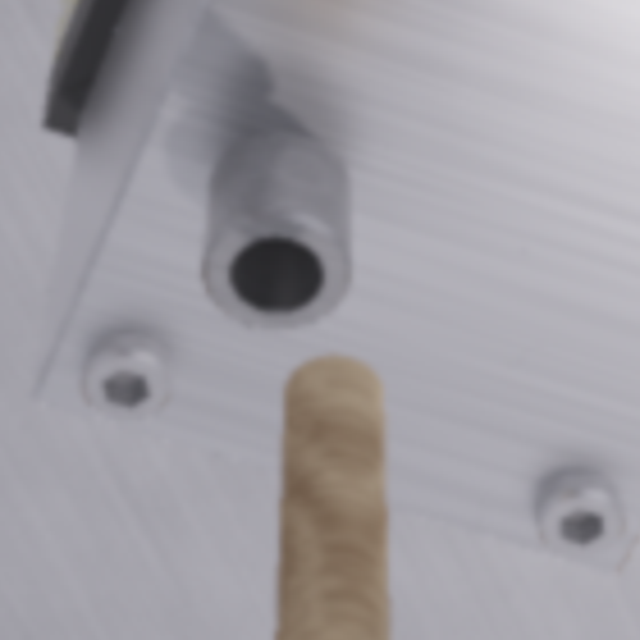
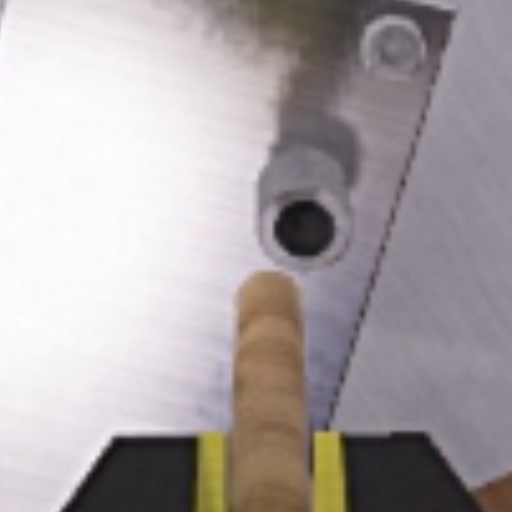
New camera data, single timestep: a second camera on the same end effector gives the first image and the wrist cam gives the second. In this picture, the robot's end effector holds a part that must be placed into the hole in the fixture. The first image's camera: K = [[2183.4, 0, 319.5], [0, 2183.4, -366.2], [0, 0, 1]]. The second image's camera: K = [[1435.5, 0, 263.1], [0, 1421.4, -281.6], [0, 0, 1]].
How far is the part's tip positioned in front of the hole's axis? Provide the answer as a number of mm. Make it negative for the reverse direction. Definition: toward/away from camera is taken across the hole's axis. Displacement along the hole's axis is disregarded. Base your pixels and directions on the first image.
1
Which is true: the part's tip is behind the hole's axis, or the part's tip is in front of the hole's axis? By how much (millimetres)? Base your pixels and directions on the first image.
1 mm in front
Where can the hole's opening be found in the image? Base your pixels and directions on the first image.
[276, 275]
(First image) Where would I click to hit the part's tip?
[334, 386]
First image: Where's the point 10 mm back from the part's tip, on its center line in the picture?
[333, 518]
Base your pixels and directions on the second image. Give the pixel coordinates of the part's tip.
[268, 296]
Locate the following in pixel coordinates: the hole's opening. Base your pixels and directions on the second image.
[304, 229]
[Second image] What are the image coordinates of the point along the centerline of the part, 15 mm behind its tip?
[269, 395]
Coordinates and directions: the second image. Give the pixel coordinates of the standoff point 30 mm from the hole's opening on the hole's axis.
[316, 416]
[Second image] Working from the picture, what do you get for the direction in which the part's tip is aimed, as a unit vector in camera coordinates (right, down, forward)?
[0.00, -0.13, 0.99]
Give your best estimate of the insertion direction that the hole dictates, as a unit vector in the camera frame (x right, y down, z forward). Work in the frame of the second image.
[0.00, -0.13, 0.99]
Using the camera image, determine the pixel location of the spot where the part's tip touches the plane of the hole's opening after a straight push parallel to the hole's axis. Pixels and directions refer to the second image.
[268, 239]
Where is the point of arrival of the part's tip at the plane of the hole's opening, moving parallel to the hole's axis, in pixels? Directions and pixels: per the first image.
[334, 266]
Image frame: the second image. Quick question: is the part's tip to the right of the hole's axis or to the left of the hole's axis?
left
